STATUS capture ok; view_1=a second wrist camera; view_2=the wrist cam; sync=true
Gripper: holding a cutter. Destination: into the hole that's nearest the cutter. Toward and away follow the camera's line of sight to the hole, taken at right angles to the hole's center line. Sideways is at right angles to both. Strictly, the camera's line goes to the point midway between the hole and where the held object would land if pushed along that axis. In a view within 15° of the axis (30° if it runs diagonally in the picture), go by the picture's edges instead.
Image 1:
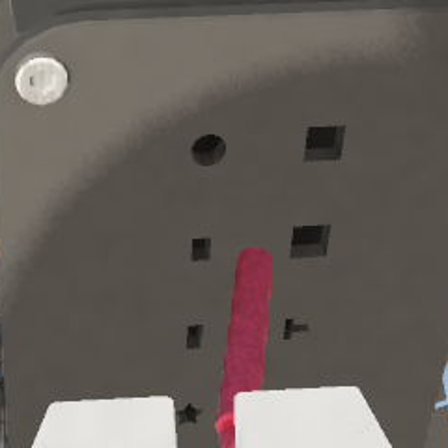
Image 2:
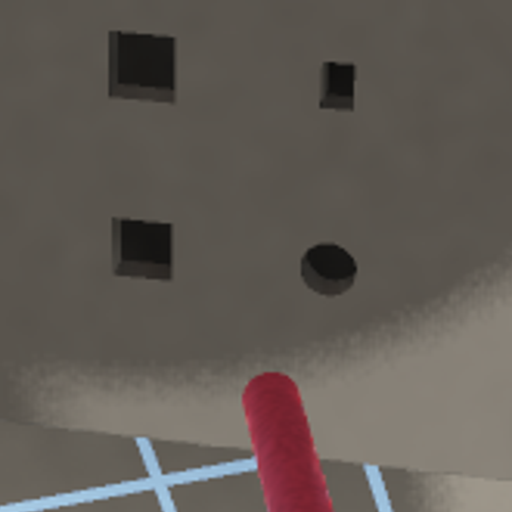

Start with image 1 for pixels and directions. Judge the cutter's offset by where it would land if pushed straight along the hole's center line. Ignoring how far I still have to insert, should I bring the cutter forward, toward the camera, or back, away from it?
I should bring it forward.
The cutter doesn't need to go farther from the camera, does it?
No, it doesn't.
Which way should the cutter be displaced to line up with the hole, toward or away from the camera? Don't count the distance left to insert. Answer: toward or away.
toward
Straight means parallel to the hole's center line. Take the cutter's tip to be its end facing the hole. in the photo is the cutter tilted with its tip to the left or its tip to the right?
right
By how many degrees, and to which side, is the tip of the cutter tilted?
17° to the right
